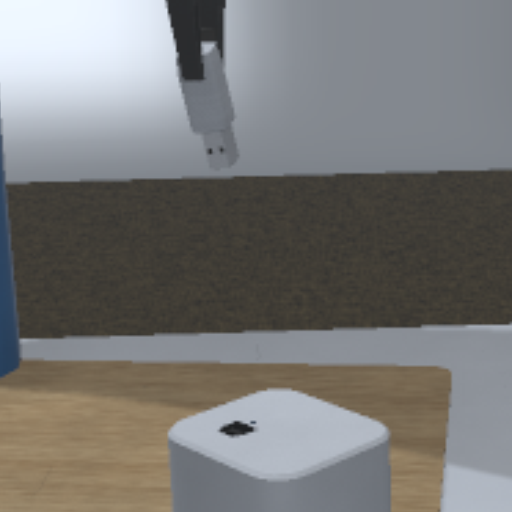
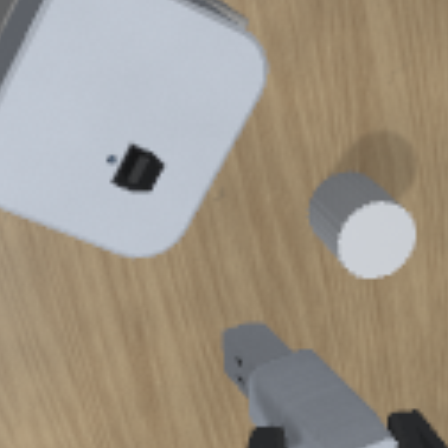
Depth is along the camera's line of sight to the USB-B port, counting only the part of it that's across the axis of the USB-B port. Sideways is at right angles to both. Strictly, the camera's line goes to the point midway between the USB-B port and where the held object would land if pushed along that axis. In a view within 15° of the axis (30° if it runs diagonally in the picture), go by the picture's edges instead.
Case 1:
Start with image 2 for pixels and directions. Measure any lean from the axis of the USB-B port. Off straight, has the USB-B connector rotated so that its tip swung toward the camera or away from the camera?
Toward the camera
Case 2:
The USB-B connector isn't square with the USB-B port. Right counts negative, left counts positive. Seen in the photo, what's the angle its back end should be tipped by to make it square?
8°
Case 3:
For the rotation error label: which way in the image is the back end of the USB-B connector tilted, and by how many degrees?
Right, 8°
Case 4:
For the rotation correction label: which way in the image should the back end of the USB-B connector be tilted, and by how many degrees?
Left, 8°
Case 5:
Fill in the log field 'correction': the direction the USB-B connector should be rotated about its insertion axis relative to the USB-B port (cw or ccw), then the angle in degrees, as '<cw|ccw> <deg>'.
cw 35
